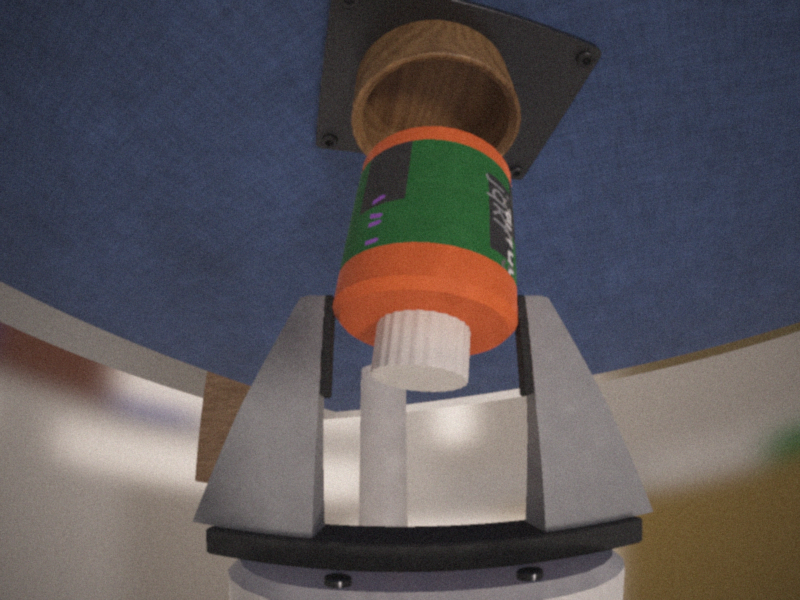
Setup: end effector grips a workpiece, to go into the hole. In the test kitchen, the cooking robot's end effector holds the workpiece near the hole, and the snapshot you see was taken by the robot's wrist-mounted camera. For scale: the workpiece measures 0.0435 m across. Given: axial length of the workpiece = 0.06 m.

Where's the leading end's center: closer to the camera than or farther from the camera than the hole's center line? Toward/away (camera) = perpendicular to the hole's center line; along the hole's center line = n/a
Farther
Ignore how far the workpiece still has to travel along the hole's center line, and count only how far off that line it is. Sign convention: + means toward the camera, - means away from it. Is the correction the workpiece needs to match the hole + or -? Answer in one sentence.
The correction is +.
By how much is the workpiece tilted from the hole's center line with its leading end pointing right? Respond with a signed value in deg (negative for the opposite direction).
6
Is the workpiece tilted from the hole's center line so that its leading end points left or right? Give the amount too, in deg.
Right, 6°
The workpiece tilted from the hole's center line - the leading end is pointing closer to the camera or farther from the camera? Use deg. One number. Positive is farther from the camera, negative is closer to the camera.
1
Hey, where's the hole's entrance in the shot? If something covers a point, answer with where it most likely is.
(437, 126)
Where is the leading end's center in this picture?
(436, 179)
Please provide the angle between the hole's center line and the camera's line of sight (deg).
39°
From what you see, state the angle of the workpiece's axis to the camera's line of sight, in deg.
46°
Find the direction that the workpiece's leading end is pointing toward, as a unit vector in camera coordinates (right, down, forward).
[0.11, -0.89, 0.44]
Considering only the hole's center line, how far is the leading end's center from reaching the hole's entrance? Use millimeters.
16 mm
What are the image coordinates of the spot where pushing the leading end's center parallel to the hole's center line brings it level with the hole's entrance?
(433, 143)
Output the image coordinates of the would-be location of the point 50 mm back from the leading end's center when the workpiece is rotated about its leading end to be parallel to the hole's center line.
(447, 340)
